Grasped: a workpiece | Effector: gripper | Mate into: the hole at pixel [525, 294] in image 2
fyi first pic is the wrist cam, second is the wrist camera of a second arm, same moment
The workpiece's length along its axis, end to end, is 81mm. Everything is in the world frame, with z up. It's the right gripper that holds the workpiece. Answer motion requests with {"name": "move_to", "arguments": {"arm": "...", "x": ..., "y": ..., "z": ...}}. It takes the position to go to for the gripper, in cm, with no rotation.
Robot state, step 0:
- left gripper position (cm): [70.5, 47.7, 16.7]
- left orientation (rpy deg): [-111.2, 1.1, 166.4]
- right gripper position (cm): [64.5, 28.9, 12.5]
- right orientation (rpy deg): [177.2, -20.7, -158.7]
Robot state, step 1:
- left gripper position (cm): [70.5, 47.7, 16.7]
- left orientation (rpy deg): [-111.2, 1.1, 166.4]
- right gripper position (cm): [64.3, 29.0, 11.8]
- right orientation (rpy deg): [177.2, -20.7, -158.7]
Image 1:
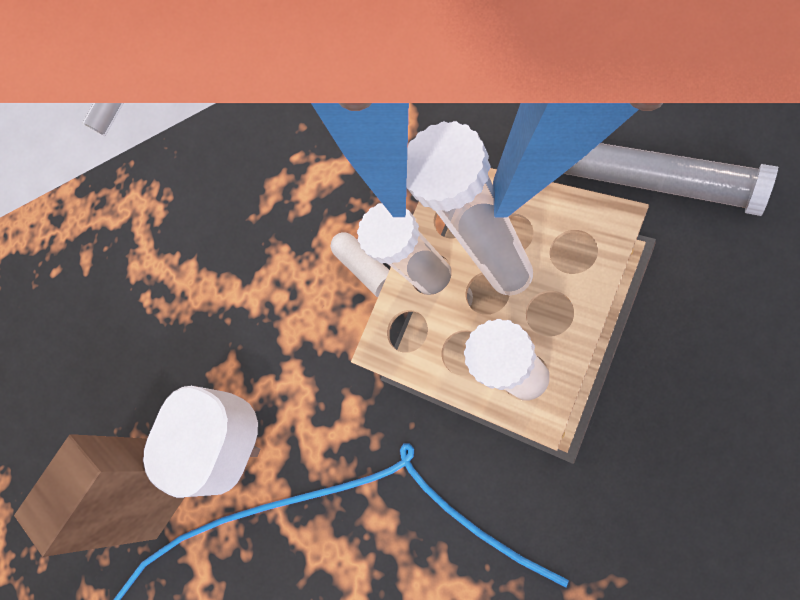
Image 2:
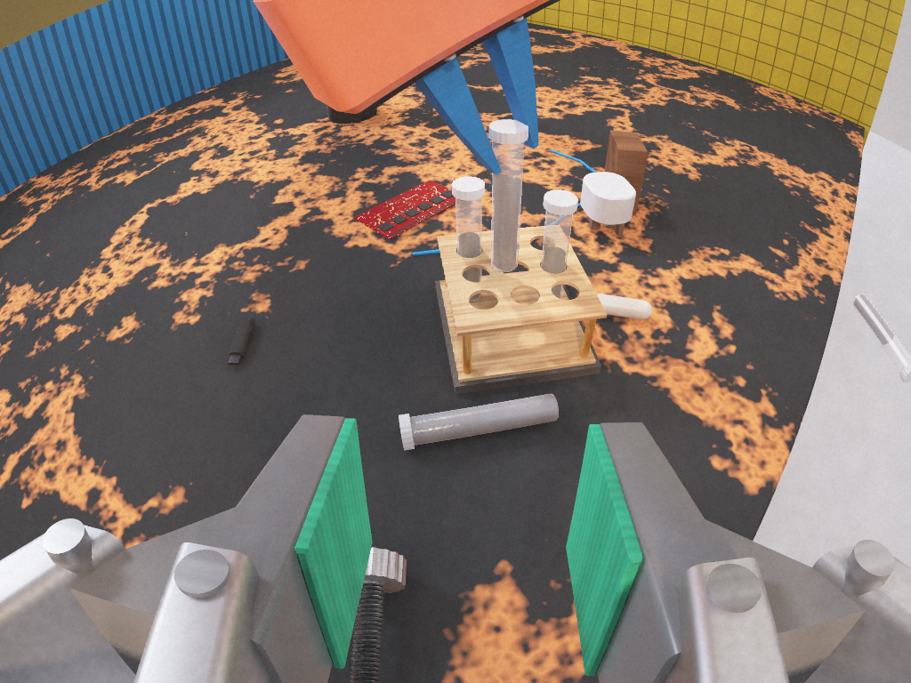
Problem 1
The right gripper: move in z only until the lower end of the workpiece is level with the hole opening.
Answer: {"name": "move_to", "arguments": {"arm": "right", "x": 64.3, "y": 29.0, "z": 10.9}}
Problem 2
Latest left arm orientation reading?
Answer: [-111.2, 1.1, 166.4]
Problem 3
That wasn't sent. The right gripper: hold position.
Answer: {"name": "move_to", "arguments": {"arm": "right", "x": 64.3, "y": 29.0, "z": 11.8}}
